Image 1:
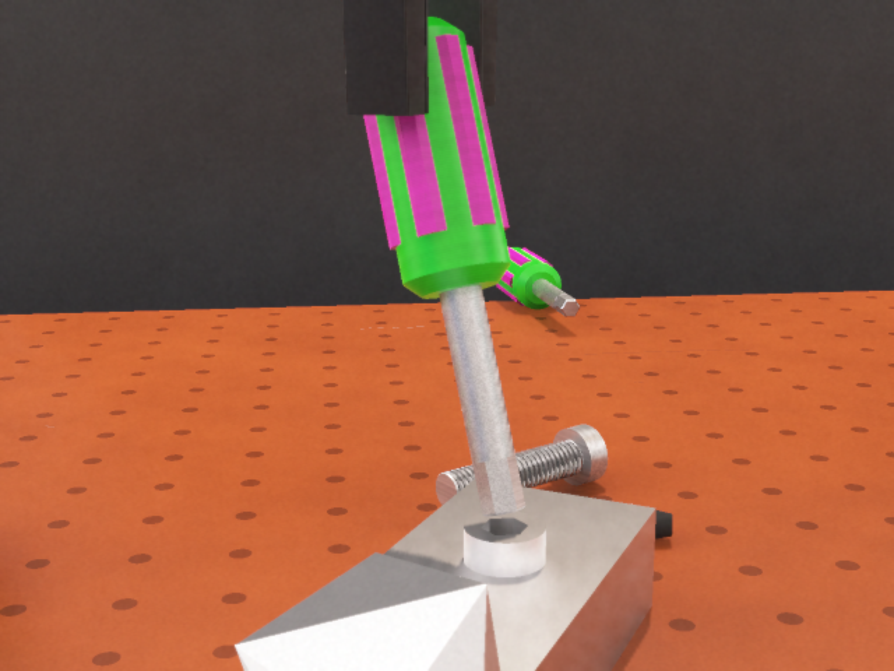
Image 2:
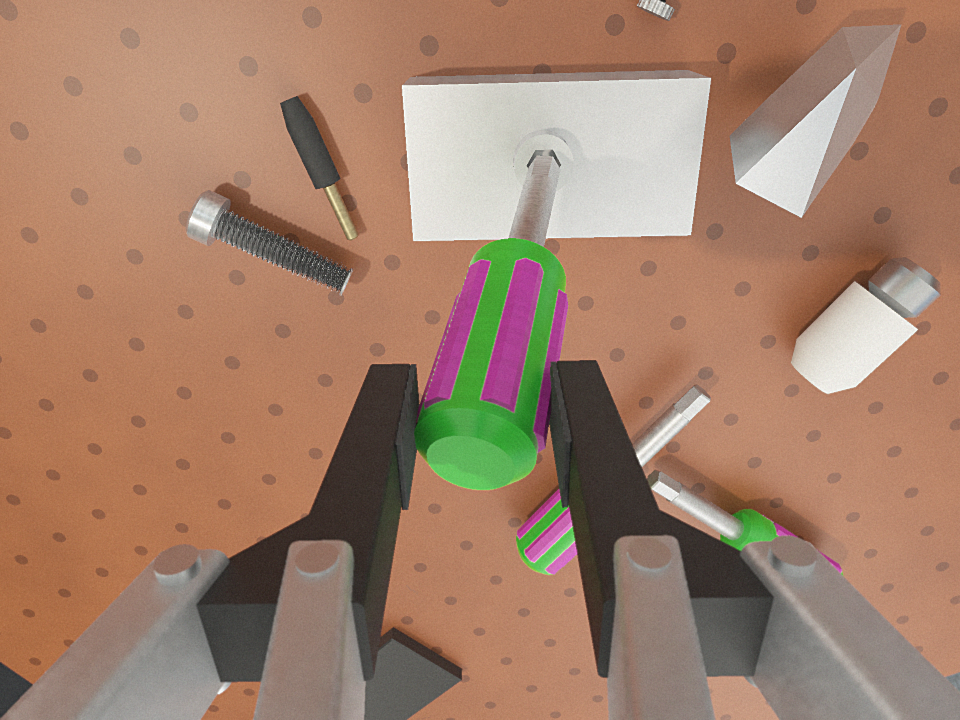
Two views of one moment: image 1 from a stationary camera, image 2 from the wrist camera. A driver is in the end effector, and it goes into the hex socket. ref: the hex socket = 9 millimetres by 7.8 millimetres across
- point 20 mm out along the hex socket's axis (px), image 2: [550, 184]
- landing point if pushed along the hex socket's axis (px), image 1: [504, 526]
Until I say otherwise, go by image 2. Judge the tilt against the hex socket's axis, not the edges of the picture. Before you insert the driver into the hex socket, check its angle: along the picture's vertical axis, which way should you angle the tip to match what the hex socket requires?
Down
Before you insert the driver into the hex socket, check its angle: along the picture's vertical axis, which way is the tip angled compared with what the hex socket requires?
Up
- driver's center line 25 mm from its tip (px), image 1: [478, 379]
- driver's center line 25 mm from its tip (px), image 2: [530, 224]
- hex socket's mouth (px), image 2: [543, 165]
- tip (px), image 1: [504, 512]
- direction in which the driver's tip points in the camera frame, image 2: [0.19, -0.71, 0.68]
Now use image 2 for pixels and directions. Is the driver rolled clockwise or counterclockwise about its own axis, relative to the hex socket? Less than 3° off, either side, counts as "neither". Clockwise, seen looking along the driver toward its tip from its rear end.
neither
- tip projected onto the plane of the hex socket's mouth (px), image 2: [543, 165]
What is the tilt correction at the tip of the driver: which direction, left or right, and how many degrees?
Left, 11°
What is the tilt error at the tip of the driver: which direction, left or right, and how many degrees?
Right, 11°
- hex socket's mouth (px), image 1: [504, 526]
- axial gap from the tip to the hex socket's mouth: 2.7 mm
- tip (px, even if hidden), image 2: [544, 167]
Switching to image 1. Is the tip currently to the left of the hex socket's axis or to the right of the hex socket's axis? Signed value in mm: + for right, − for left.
0.0
